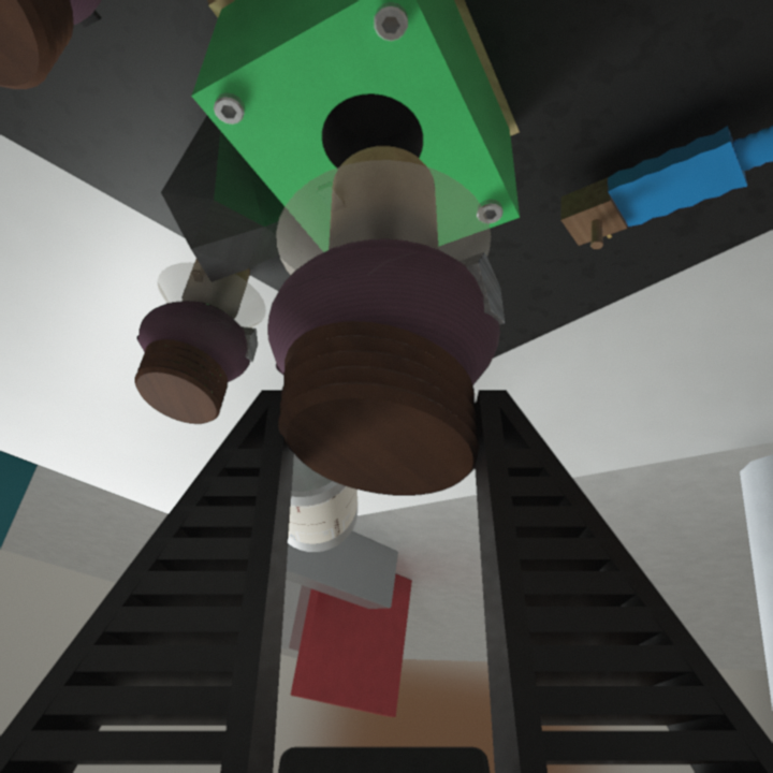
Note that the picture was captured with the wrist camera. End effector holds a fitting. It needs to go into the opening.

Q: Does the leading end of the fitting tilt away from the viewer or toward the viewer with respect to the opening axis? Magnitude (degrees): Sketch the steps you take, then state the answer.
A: If it were straight, the fitting would be seen about 40° from end-on
It's seen about 41° from end-on
Its back end leans 41 - 40 = 1° away from the viewer, so its leading end points toward the viewer
So: 1° toward

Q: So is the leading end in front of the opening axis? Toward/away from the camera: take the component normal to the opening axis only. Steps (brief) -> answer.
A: Leading end at [383, 187], opening at [372, 141]
Gap along the axis ≈ 16.3 mm
Pushed straight in, it lands at [386, 135]
Its miss has a component of 6.2 px toward the viewer
Scale that way ≈ 4.08 px/mm
Offset = 6.2 / 4.08 = 1.5 mm
So: yes

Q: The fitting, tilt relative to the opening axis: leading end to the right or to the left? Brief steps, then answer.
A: Leading end at [383, 187]
50 mm back along its center line: [383, 405]
If it were straight, that would be at [371, 400]
The difference has a component of 12.5 px to the right
At about 6.36 px/mm, that's 12.5 / 6.36 = 2.0 mm
Its back end leans asin(2.0 / 50) = 2° that way, so its leading end points to the left
So: left

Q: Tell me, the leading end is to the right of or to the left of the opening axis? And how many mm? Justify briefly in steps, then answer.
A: Leading end at [383, 187], opening at [372, 141]
Gap along the axis ≈ 16.3 mm
Pushed straight in, it lands at [386, 135]
Its miss has a component of 13.6 px to the right
Scale that way ≈ 4.69 px/mm
Offset = 13.6 / 4.69 = 2.9 mm
So: 2.9 mm right
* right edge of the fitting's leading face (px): [431, 189]
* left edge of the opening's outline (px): [321, 137]
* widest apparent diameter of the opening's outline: 102 px
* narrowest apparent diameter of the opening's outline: 88 px
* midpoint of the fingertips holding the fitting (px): [383, 404]
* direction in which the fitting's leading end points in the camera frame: [0.00, -0.85, 0.52]
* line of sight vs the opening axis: 36°
